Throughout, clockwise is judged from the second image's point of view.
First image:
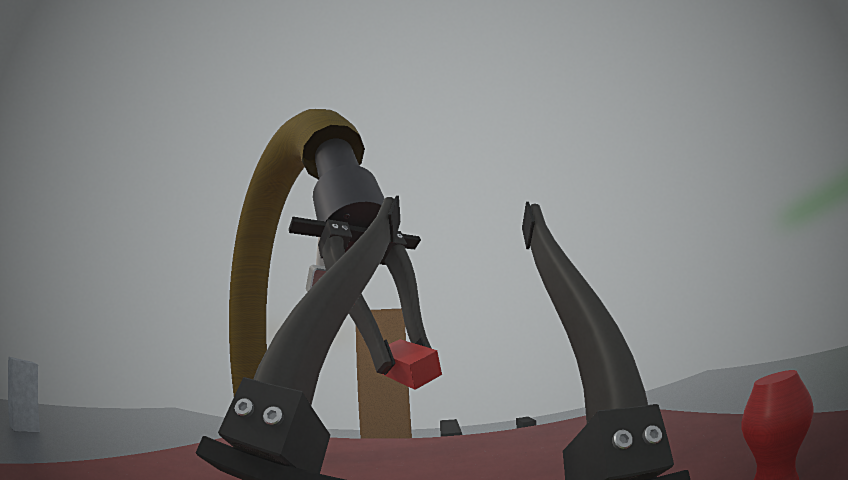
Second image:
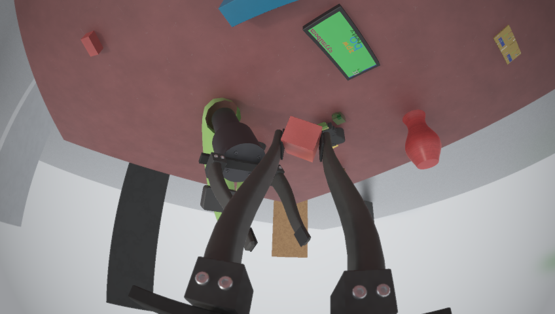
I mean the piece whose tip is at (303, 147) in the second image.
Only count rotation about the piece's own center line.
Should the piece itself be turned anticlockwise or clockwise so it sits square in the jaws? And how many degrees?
anticlockwise, 18°
